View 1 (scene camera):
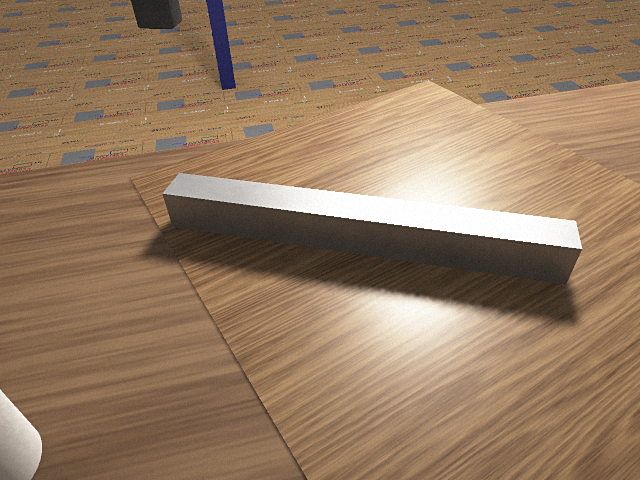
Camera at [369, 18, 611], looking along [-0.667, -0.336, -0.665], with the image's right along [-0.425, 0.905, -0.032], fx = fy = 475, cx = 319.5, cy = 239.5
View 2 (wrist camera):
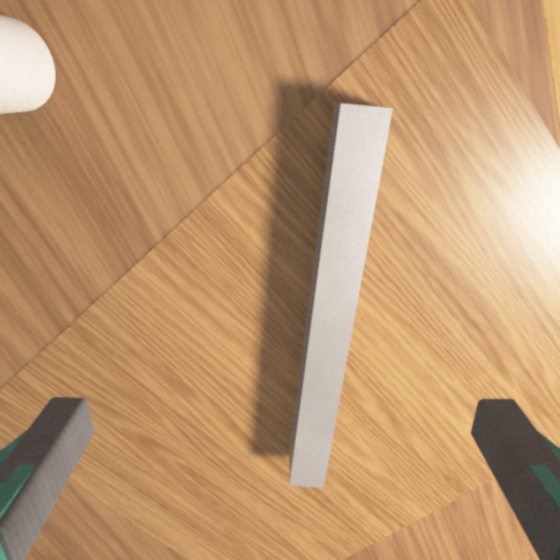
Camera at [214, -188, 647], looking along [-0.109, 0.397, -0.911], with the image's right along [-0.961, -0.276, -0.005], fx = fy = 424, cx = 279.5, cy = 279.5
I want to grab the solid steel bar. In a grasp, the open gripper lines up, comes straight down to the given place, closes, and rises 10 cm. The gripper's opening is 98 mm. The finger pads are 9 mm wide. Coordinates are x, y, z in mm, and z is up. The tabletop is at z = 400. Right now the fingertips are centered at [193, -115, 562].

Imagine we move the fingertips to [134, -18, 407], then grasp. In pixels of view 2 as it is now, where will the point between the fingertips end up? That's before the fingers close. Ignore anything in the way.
[325, 381]

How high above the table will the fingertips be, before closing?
7 mm

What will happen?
It swings in the fingers, since they grip too far from its center of mass.

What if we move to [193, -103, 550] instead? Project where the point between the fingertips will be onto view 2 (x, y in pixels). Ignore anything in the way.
[271, 415]
